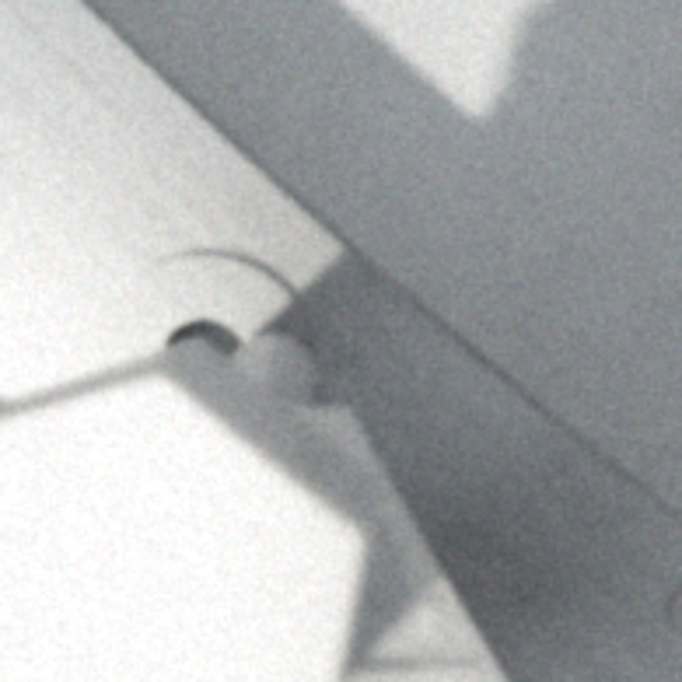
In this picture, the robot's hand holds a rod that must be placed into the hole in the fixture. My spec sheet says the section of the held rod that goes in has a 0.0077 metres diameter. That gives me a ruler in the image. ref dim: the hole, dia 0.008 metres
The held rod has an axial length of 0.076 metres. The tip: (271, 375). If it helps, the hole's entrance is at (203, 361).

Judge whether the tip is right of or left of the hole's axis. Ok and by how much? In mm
6.2 mm right
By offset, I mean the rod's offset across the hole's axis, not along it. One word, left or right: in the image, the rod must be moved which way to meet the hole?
left
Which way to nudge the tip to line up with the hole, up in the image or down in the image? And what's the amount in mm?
0.9 mm up
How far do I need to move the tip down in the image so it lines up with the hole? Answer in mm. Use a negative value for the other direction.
-0.9
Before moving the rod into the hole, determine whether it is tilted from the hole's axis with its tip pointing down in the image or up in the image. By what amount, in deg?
0.4° down
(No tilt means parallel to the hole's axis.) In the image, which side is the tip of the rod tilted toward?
Right
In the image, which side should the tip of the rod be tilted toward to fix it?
Left
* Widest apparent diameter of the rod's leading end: 75 px
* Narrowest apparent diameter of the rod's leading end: 70 px
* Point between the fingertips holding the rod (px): (193, 436)
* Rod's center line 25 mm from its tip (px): (244, 418)
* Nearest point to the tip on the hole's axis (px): (200, 364)
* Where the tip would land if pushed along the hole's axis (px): (273, 371)
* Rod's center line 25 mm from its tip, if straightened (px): (258, 421)
